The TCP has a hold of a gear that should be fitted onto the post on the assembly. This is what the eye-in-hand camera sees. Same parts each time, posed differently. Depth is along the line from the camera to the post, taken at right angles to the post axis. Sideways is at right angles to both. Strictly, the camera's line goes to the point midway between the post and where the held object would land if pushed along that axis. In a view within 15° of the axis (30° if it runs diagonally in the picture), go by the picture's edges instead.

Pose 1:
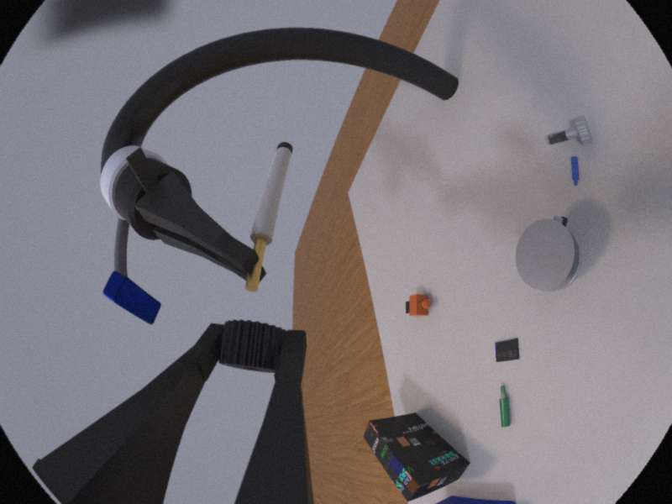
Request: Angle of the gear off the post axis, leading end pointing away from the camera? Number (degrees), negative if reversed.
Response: 0
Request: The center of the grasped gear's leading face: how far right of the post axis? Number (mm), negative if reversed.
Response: 5.6
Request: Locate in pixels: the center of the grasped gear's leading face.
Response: [256, 329]
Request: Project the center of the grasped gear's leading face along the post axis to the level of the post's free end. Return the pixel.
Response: [261, 289]
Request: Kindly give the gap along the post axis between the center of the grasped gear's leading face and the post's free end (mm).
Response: 21.7 mm

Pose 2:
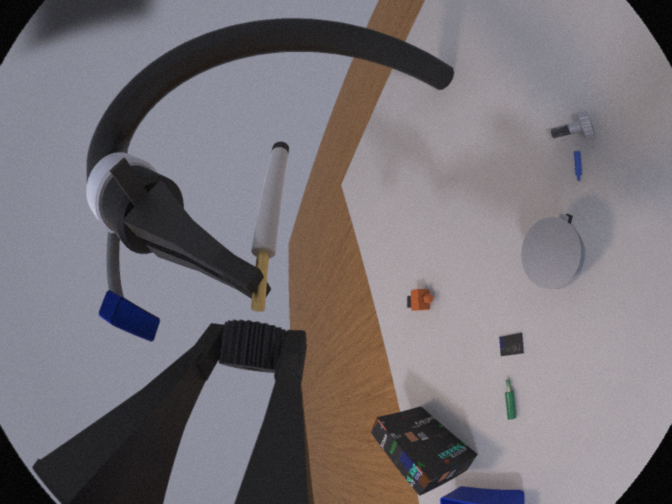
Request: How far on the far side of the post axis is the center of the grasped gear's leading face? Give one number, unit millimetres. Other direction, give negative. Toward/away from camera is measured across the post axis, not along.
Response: 2.5
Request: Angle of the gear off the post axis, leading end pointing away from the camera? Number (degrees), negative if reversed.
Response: 1
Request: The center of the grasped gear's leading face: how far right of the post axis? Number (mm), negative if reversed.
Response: -0.2
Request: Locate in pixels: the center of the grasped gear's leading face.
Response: [256, 329]
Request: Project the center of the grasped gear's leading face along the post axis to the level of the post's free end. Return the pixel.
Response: [257, 311]
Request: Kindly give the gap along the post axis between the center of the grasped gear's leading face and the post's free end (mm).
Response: 9.7 mm

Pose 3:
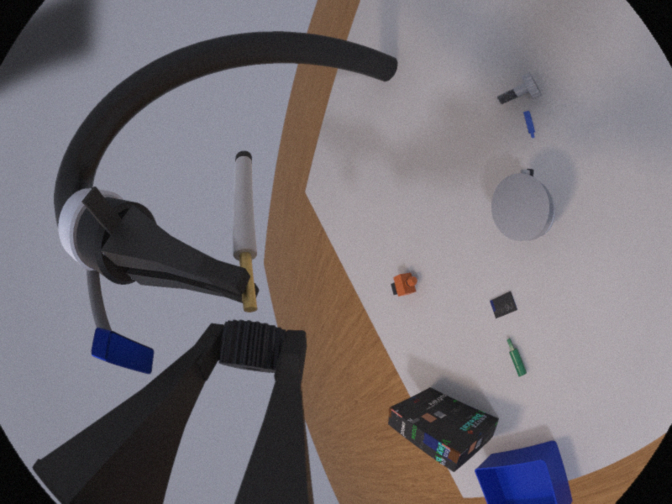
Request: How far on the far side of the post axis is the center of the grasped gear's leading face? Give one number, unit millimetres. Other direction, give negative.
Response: 4.3
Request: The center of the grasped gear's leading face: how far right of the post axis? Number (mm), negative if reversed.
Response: 1.5
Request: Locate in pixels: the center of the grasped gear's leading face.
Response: [256, 329]
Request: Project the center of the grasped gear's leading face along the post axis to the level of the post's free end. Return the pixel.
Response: [253, 312]
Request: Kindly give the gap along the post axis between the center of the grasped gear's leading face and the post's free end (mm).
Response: 9.2 mm

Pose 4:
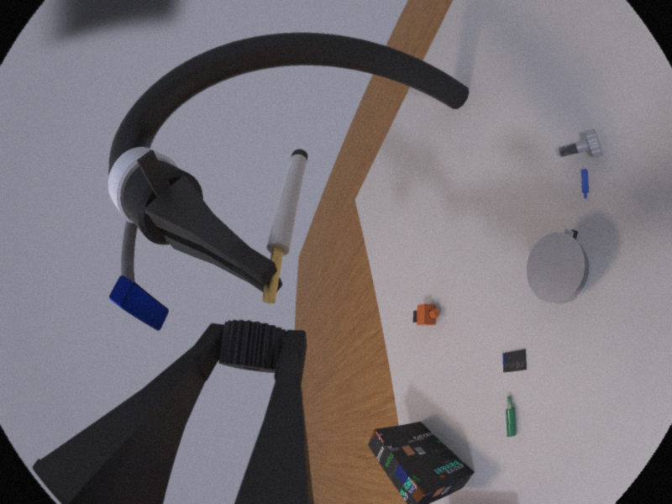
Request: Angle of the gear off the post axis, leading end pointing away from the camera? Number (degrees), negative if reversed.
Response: -1
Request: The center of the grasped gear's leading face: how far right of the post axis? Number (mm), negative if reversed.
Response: -3.9
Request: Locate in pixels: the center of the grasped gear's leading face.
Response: [256, 329]
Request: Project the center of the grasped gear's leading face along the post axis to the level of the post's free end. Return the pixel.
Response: [261, 300]
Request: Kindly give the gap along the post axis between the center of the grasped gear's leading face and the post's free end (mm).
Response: 16.1 mm

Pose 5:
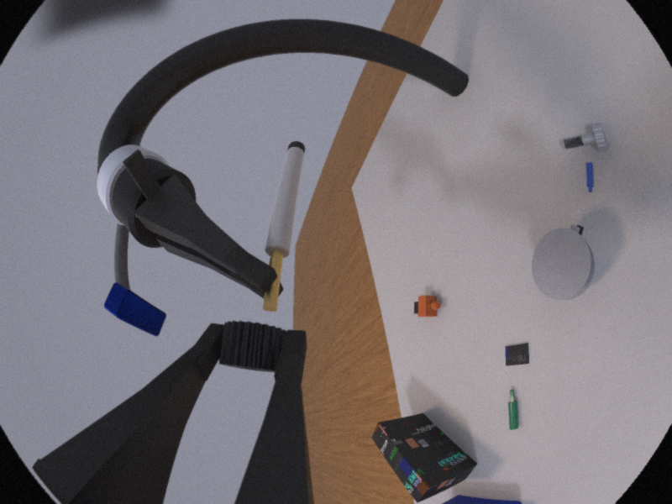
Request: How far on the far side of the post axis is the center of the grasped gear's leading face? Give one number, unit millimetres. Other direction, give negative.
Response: 5.0
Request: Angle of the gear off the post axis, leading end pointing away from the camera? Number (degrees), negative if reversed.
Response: 0
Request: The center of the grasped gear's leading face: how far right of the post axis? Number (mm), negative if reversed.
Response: -5.7
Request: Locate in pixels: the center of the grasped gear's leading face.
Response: [256, 329]
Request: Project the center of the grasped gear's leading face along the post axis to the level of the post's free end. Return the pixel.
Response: [258, 310]
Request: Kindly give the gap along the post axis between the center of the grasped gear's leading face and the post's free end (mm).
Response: 10.0 mm

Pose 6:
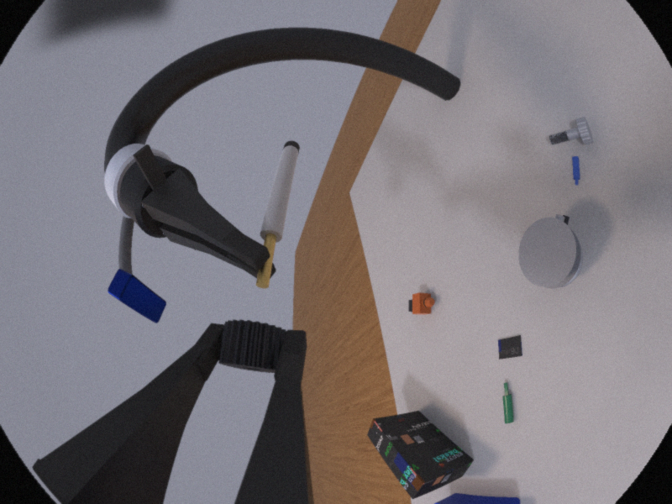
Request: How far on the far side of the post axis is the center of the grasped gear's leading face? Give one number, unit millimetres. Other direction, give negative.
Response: 0.0
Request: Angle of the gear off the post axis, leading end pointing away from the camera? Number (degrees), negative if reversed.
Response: 0
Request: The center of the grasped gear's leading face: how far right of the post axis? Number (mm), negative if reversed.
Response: 0.0
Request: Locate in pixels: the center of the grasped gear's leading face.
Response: [256, 329]
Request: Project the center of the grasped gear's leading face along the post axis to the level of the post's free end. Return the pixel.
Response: [262, 285]
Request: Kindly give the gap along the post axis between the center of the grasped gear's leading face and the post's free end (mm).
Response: 24.2 mm

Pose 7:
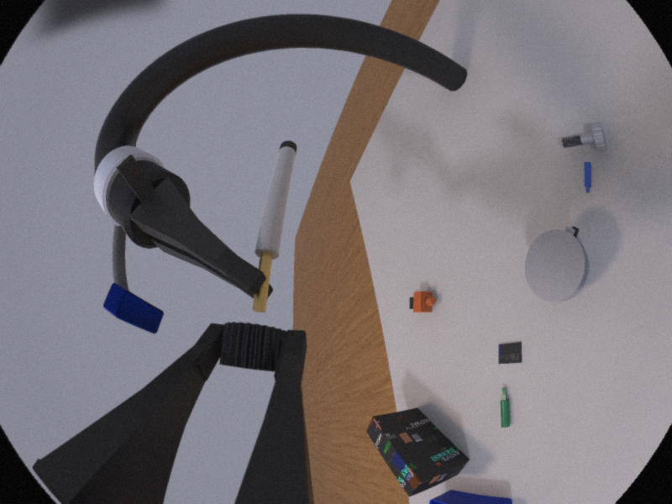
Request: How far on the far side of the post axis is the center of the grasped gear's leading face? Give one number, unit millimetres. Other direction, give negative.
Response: -1.0
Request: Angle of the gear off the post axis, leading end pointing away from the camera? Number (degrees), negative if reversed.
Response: 0
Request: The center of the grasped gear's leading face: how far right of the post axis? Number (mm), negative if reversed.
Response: -0.5
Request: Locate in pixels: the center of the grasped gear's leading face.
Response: [256, 329]
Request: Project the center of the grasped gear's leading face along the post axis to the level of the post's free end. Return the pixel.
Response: [258, 310]
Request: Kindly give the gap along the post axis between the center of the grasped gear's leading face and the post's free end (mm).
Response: 10.2 mm

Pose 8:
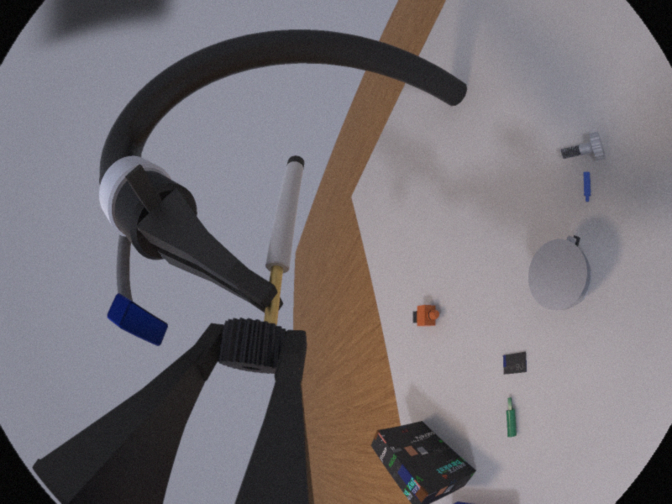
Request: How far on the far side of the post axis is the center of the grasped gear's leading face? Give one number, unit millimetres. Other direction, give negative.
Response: -1.3
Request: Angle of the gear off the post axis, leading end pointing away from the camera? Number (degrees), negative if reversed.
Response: 3
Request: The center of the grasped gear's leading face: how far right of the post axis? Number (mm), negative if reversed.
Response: -6.8
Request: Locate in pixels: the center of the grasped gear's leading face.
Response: [256, 329]
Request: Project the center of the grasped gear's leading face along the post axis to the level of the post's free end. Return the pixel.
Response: [257, 321]
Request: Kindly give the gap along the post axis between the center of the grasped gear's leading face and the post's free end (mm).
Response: 4.2 mm
